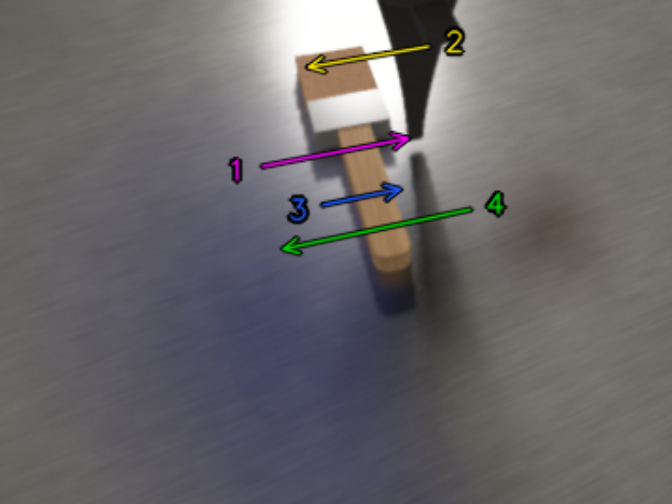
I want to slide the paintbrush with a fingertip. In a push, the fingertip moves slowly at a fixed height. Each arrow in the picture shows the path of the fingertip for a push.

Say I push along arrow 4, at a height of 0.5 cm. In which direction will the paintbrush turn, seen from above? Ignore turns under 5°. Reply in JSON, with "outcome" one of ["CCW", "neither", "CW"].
{"outcome": "CW"}
